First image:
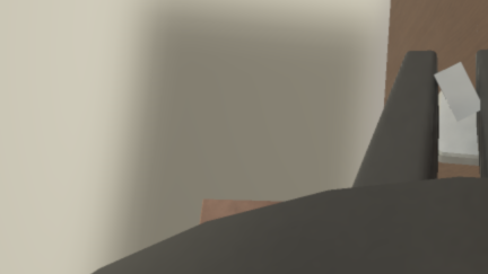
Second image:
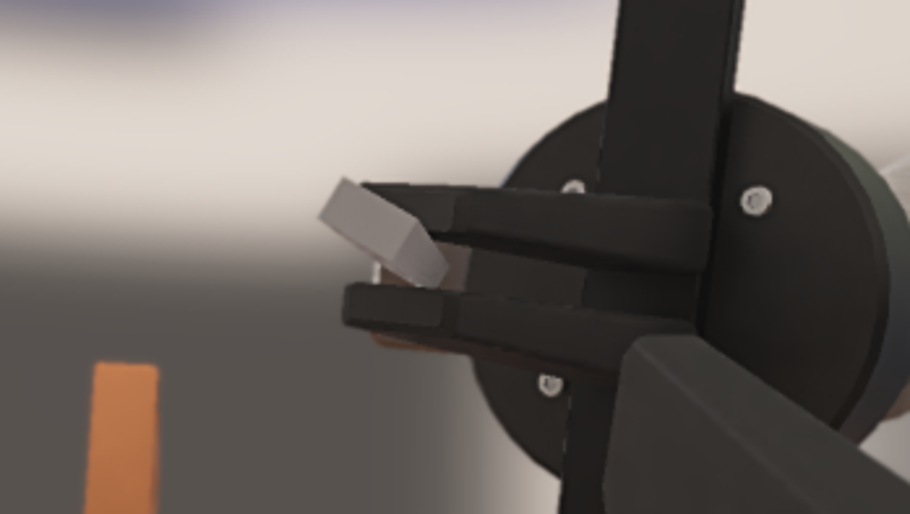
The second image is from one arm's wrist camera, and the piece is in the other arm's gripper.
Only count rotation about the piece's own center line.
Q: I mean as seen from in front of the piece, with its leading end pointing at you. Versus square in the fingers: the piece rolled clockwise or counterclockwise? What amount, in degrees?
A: 25.3 deg clockwise
